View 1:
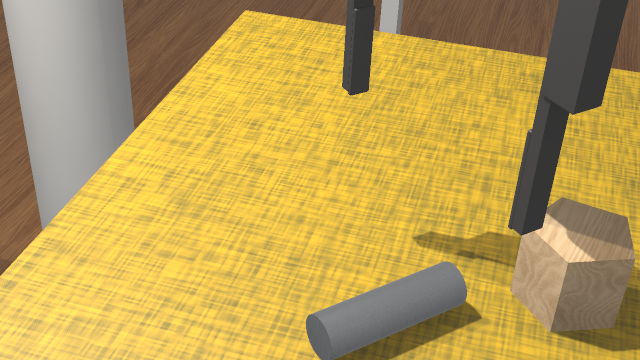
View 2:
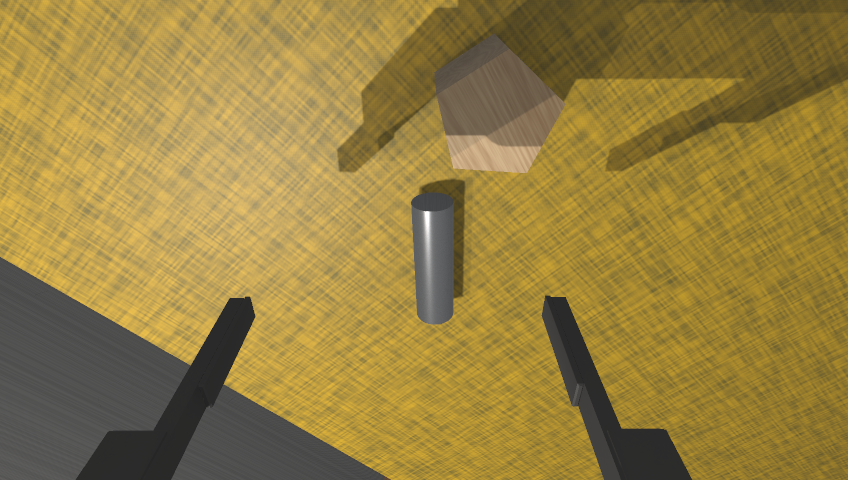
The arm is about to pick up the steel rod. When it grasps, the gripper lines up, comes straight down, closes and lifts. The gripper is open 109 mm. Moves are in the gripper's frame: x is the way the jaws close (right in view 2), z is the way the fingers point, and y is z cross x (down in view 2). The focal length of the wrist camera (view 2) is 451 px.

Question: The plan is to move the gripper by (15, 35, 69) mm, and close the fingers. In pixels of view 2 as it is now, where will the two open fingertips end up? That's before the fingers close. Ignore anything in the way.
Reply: (334, 272) and (533, 272)

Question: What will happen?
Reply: It's held firmly, and lifts cleanly.

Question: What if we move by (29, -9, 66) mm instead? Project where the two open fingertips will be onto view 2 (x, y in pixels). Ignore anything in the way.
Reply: (352, 203) and (574, 202)

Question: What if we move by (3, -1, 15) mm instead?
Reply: (273, 280) and (543, 279)
